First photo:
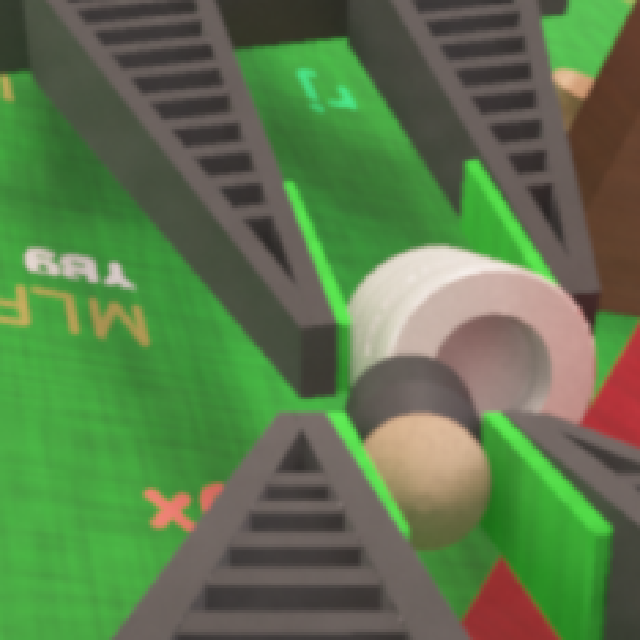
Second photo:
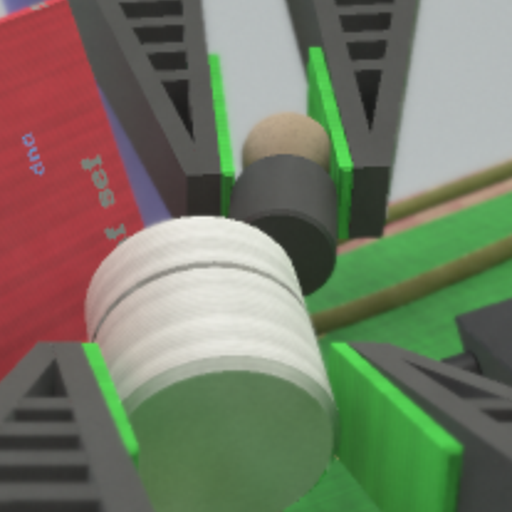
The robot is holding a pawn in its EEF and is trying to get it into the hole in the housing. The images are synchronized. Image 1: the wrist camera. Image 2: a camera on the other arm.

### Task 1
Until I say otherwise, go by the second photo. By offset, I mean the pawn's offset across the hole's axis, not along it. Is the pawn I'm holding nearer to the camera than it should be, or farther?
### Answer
It's farther than it should be.

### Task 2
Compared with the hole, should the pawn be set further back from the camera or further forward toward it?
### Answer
Further forward

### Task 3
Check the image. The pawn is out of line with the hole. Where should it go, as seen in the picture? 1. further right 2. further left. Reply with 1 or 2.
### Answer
2

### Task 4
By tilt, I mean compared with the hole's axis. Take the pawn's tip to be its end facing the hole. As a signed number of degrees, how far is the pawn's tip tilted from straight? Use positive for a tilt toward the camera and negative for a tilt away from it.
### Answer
+5°

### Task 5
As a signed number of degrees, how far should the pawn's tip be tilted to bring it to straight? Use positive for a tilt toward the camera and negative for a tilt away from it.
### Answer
-5°

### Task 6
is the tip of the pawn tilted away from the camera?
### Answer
no

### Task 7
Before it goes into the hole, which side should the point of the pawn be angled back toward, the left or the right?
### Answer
It should be angled back toward the right.

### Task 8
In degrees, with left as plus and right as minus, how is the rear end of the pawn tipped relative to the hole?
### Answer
-11°

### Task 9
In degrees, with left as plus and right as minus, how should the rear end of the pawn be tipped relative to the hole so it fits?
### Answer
+11°
